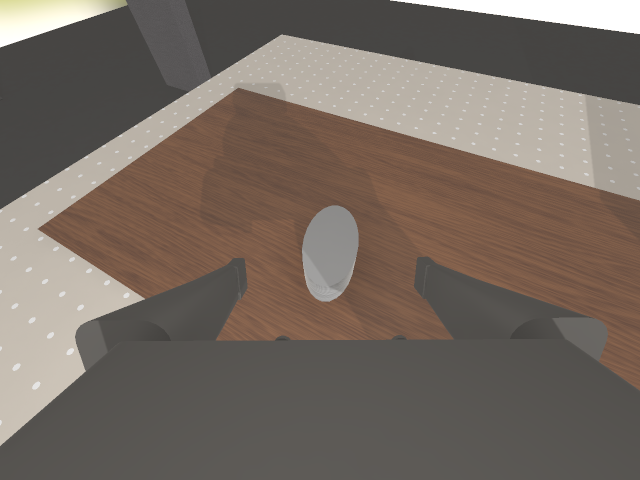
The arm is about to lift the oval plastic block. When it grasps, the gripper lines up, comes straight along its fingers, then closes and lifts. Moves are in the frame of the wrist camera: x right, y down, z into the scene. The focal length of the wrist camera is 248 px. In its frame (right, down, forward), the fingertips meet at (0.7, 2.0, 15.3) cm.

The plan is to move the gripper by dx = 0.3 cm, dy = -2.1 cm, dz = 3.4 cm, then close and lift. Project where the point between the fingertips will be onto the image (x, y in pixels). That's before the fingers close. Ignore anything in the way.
(332, 238)

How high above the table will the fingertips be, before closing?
3.3 cm

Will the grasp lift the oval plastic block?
Yes.

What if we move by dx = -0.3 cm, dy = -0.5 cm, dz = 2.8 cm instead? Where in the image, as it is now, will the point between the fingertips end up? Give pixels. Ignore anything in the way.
(325, 261)

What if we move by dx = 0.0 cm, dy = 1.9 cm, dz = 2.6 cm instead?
(329, 294)

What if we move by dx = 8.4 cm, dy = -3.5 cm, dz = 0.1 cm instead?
(465, 217)
